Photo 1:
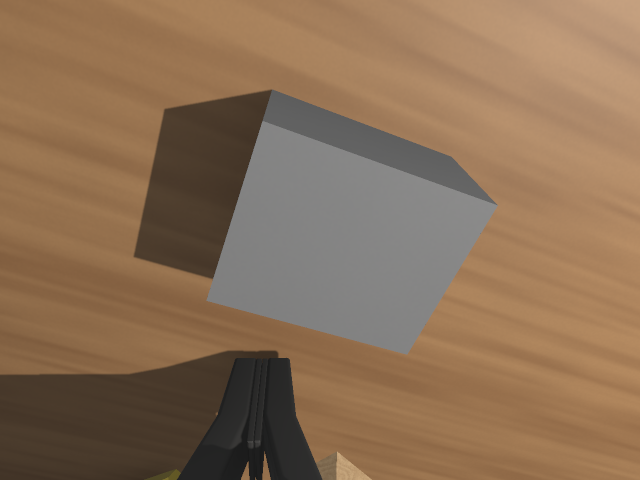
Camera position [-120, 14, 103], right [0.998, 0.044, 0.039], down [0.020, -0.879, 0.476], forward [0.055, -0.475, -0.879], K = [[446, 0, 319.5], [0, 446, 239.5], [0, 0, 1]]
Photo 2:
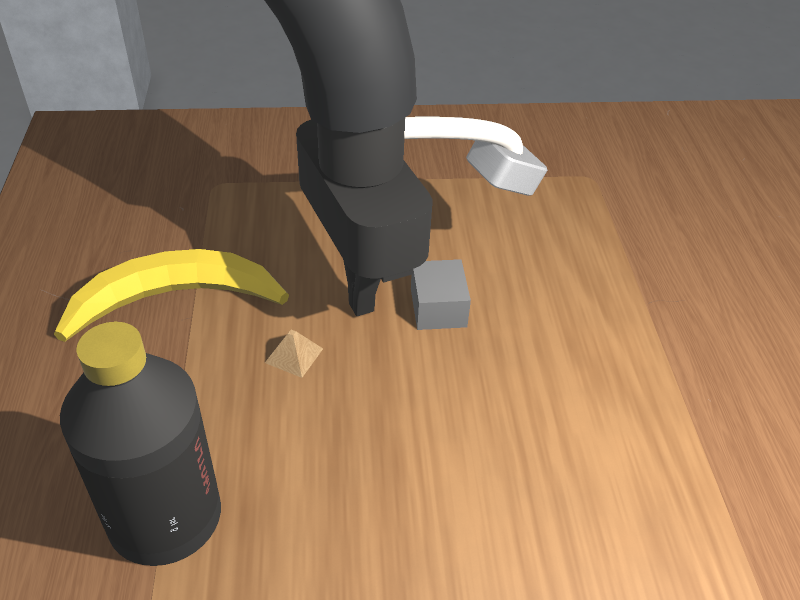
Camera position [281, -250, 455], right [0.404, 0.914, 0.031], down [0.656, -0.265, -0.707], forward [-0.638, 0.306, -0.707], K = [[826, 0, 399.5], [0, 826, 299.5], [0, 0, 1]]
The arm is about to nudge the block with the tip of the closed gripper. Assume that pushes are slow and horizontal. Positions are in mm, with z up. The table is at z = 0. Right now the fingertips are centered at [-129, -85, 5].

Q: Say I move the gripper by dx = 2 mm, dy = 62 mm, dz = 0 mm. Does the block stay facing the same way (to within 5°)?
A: No.
